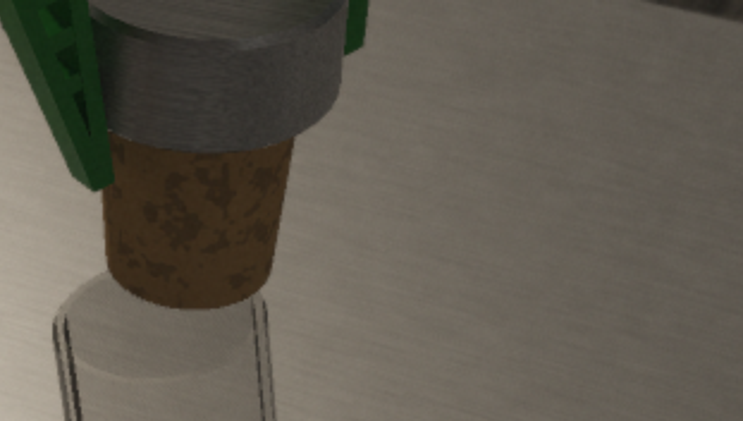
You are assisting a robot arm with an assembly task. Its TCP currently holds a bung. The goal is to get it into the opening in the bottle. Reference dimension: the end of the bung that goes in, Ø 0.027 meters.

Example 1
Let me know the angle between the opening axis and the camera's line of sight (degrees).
54°

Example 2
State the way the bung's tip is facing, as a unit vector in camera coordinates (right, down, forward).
[-0.07, 0.74, 0.67]

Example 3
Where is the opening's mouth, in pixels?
(159, 319)

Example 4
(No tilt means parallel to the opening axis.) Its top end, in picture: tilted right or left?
right

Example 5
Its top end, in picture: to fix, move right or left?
left

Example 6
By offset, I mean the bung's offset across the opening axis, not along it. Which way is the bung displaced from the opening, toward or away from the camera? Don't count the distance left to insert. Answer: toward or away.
toward

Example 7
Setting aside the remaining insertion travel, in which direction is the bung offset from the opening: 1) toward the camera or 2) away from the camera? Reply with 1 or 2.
1

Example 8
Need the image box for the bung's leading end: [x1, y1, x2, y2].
[106, 211, 271, 309]

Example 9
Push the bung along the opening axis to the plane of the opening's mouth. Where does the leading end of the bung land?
(195, 320)

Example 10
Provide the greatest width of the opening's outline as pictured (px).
192 px

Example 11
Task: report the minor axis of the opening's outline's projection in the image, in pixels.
113 px

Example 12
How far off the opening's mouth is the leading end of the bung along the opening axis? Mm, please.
10 mm

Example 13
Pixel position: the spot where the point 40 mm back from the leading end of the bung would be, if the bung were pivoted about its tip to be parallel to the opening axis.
(162, 8)
